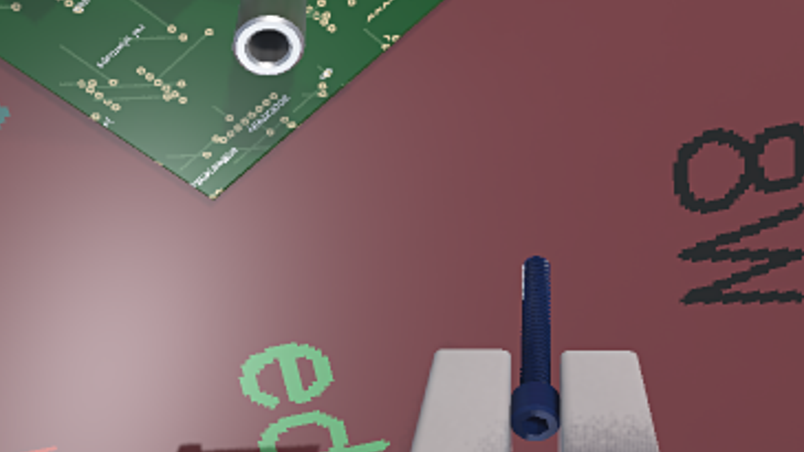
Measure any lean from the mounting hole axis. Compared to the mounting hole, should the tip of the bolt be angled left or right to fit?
Left.
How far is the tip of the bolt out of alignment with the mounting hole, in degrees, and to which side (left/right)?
10 degrees, right
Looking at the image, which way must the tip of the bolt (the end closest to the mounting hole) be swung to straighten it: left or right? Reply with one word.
left
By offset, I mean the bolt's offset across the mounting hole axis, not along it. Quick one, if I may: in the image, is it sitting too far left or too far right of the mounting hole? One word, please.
right
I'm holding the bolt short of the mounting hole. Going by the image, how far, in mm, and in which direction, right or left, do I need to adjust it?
26.1 mm, left
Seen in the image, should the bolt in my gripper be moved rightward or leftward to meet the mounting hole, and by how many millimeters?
Leftward, 26.1 mm
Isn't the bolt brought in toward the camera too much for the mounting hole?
No
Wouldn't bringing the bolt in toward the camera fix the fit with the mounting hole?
Yes
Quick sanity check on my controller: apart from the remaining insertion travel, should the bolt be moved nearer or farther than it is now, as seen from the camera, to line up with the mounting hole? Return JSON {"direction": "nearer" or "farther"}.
{"direction": "nearer"}
